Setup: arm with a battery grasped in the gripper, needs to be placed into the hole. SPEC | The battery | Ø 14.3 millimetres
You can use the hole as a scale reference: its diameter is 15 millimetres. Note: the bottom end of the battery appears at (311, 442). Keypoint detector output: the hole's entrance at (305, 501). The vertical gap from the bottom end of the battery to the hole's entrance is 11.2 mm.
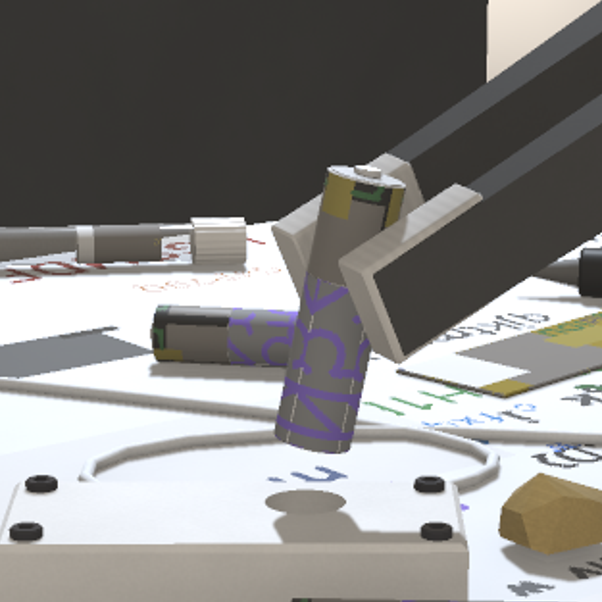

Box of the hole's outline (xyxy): [264, 489, 345, 514]
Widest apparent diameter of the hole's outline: 81 px
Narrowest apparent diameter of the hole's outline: 25 px
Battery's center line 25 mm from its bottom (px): (339, 311)
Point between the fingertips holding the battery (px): (333, 295)
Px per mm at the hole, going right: 5.4
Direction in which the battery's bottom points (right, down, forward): [-0.23, 0.93, 0.29]
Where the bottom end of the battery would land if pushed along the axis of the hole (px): (312, 500)
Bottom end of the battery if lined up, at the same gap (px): (305, 443)
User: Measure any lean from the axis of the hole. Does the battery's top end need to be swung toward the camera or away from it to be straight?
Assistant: The top end needs to be swung toward the camera.
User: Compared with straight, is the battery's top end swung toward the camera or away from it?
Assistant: The top end is swung away from the camera.
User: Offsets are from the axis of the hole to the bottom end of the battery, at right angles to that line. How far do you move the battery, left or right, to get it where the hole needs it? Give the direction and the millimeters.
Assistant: 1 mm left
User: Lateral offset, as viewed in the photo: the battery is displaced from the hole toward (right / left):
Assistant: Right
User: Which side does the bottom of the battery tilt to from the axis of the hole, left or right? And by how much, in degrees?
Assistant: 12 deg left
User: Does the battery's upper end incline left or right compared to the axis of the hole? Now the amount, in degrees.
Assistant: 12 deg right
